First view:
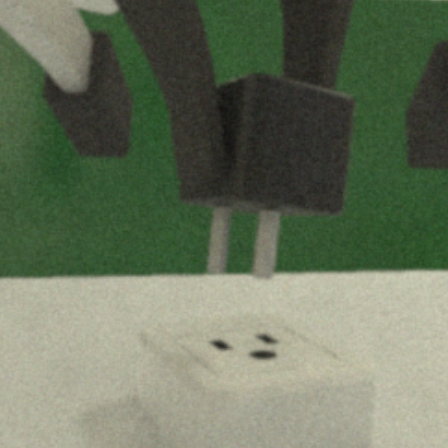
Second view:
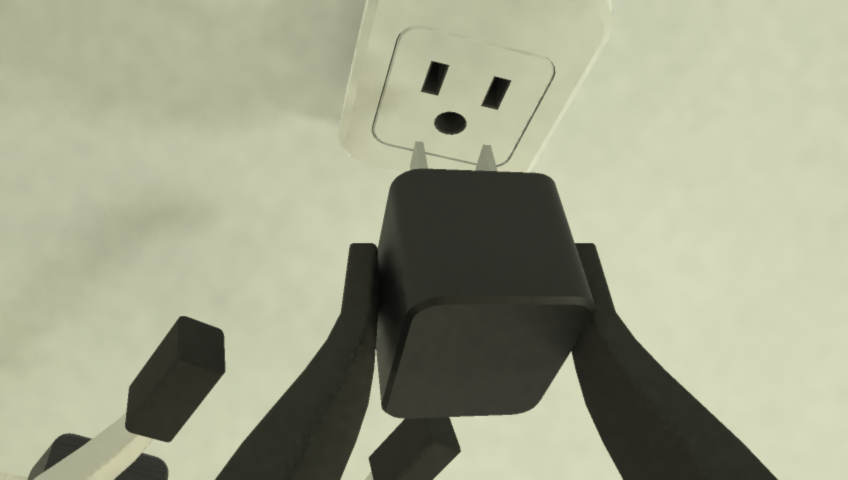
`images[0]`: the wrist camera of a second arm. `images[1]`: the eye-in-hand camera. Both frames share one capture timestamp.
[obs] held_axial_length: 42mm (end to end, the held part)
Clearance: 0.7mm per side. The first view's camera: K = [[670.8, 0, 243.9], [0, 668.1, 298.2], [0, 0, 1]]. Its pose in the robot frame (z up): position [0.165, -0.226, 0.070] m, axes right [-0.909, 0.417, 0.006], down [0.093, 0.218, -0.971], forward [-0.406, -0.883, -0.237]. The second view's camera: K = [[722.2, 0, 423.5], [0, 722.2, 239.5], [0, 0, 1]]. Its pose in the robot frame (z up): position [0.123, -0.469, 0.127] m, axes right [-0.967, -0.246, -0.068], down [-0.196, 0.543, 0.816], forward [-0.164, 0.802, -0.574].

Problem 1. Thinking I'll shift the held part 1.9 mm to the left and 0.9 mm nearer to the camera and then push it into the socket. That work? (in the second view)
No. That move goes the wrong way. Tilt the held part's tail end 10.8° to the left and 4.2° further from the camera, pivoting on its tip. Turn it 4.2° clockwise, as seen from its tail end. Shift the held part 1.9 mm to the right and 0.9 mm nearer to the camera. Then push it straight in.
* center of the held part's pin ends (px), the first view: x=249, y=276
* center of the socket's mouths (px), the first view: x=252, y=347
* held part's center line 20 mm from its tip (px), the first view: x=258, y=191
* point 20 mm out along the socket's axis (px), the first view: x=253, y=267
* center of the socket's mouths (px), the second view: x=458, y=104
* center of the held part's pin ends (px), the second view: x=444, y=173
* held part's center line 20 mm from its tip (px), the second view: x=460, y=255
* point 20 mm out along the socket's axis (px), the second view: x=453, y=179
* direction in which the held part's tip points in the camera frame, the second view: [-0.12, -0.77, 0.63]
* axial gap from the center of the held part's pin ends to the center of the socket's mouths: 18.1 mm
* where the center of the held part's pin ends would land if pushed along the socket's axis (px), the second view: x=448, y=106
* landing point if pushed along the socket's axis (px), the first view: x=248, y=350
